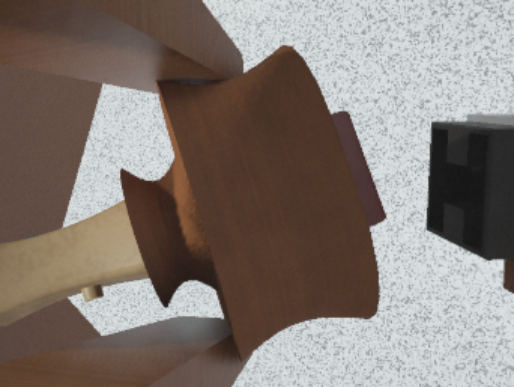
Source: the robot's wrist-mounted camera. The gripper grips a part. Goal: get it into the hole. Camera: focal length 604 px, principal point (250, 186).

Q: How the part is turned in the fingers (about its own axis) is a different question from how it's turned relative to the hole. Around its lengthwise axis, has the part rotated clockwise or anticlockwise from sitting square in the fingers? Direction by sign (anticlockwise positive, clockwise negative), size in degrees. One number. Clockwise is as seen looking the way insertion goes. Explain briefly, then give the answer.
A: Across its tip, its midline runs from (337, 128) to (371, 224)
Square in the fingers, that would run from (339, 126) to (369, 225)
So it's rolled about 10° anticlockwise
=> 10

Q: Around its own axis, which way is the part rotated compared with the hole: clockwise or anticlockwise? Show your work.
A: Across its tip, its midline runs from (337, 128) to (371, 224)
Matched to the hole, that would run from (342, 126) to (365, 224)
So it's rolled about 21° anticlockwise
=> Anticlockwise

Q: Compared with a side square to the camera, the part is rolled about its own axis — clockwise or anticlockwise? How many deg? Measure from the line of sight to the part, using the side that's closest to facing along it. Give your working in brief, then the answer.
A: Across its tip, its midline runs from (337, 128) to (371, 224)
Square to the camera, that would run from (338, 126) to (369, 225)
So it's rolled about 8° anticlockwise
=> Anticlockwise, 8 deg

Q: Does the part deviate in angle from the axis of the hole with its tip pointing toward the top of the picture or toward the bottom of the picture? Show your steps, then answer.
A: Tip at (354, 175)
50 mm back along its center line: (99, 254)
If it were straight, that would be at (86, 182)
The difference has a component of 72.8 px toward the bottom of the picture
At about 5.56 px/mm, that's 72.8 / 5.56 = 13.1 mm
Its rear end leans asin(13.1 / 50) = 15° that way, so its tip points toward the top of the picture
=> Up

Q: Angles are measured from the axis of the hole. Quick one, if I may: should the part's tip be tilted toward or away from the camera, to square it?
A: Away

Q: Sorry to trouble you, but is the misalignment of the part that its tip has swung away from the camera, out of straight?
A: No

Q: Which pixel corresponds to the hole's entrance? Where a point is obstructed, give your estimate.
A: (455, 185)

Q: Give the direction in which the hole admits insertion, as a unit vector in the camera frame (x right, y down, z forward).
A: [0.99, -0.03, 0.17]

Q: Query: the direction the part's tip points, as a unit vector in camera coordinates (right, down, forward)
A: [0.95, -0.29, 0.13]

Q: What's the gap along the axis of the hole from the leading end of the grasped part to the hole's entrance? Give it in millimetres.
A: 20.2 mm

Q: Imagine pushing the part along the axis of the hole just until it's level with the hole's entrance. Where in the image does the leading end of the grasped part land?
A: (451, 173)

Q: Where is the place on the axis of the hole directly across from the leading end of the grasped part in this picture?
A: (356, 188)

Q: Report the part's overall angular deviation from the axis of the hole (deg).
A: 15 deg
